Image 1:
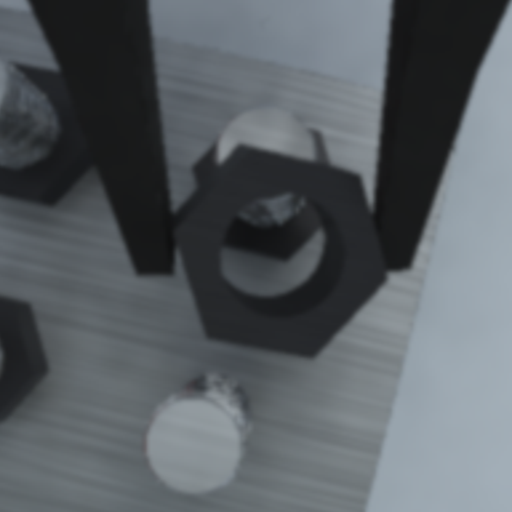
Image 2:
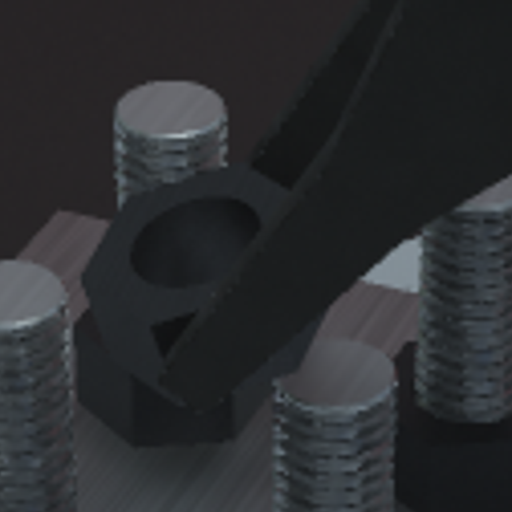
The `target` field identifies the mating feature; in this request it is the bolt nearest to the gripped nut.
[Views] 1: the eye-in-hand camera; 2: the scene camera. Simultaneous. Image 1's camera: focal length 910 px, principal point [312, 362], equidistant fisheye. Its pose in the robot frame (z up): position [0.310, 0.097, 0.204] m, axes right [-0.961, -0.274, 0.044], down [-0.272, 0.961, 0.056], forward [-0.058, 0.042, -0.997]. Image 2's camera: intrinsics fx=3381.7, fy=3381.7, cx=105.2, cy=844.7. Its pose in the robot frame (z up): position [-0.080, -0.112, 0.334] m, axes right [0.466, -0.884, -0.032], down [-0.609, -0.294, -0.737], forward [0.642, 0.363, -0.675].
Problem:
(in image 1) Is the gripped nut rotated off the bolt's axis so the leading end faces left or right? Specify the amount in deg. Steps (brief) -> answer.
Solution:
Leading end at [267, 240]
10 mm back along its center line: [276, 249]
If it were straight, that would be at [267, 235]
The difference has a component of 9.1 px right
At about 5.88 px/mm, that's 9.1 / 5.88 = 1.5 mm
Its upper end leans asin(1.5 / 10) = 9° that way, so its leading end points left
=> Left, 9°
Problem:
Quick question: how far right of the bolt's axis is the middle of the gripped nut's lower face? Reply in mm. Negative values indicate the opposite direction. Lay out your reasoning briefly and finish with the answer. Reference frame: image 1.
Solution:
Leading end at [267, 240], bolt at [265, 153]
Gap along the axis ≈ 7.1 mm
Pushed straight on, it lands at [268, 243]
Its miss has a component of 2.7 px right
Scale that way ≈ 5.29 px/mm
Offset = 2.7 / 5.29 = 0.5 mm
=> 0.5
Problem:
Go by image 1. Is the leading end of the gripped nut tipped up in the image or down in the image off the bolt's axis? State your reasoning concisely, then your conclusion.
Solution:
Leading end at [267, 240]
10 mm back along its center line: [276, 249]
If it were straight, that would be at [267, 235]
The difference has a component of 13.4 px down in the image
At about 5.85 px/mm, that's 13.4 / 5.85 = 2.3 mm
Its upper end leans asin(2.3 / 10) = 13° that way, so its leading end points up in the image
=> Up
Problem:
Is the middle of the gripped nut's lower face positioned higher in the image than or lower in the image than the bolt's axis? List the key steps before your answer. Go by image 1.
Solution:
Leading end at [267, 240], bolt at [265, 153]
Gap along the axis ≈ 7.1 mm
Pushed straight on, it lands at [268, 243]
Its miss has a component of 90.0 px down in the image
Scale that way ≈ 5.22 px/mm
Offset = 90.0 / 5.22 = 17.2 mm
=> Lower
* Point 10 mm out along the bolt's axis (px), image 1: [265, 143]
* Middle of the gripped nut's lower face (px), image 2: [225, 325]
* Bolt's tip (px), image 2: [335, 371]
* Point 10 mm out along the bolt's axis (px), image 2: [336, 317]
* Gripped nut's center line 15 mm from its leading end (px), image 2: [199, 251]
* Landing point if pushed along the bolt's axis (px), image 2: [225, 363]
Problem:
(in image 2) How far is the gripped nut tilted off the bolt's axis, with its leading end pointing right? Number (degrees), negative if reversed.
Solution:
15
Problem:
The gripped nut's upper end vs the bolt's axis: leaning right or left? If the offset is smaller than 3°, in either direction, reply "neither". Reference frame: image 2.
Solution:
Left
